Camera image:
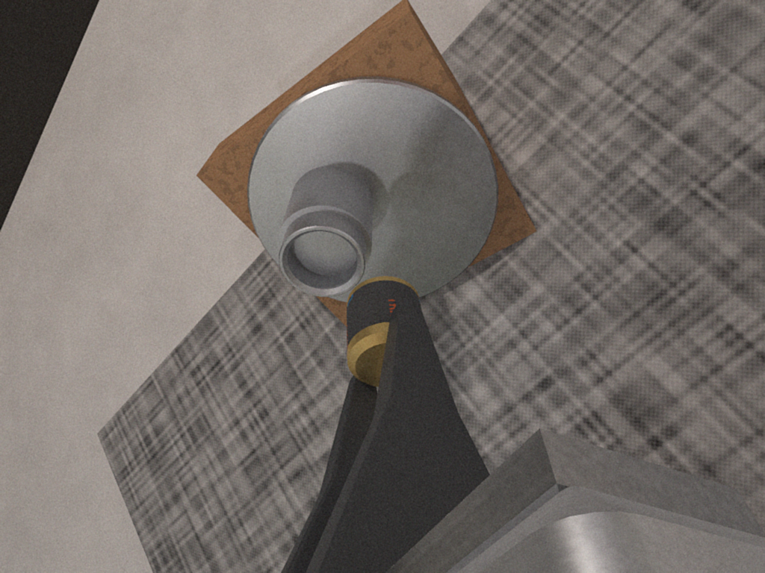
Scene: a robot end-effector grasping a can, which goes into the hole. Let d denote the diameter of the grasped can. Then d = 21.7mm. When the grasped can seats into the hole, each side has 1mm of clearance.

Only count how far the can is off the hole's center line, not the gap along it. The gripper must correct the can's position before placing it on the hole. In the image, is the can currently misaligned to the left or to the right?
To the right
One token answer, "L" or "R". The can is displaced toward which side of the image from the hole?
R
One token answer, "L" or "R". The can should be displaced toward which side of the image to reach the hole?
L
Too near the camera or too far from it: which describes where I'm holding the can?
Too near the camera.
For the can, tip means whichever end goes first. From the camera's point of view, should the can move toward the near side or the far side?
Toward the far side.
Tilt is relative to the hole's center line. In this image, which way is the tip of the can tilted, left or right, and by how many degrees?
Left, 4 degrees
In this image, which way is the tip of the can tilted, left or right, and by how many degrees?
Left, 4 degrees
